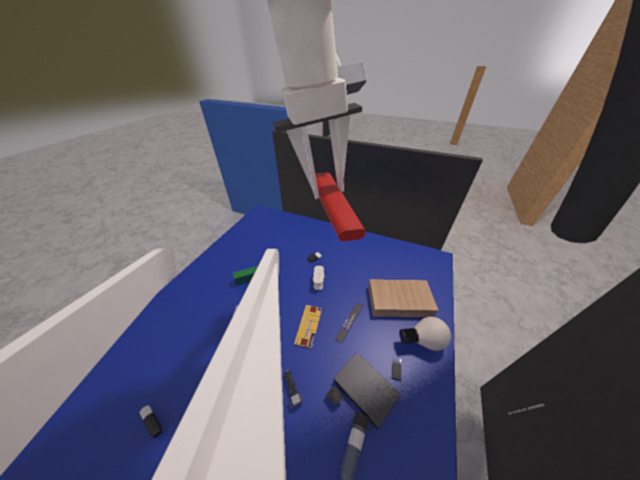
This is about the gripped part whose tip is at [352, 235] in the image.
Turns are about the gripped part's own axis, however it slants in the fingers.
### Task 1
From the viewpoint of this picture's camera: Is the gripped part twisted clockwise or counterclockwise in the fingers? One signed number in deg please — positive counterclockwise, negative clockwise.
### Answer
-13
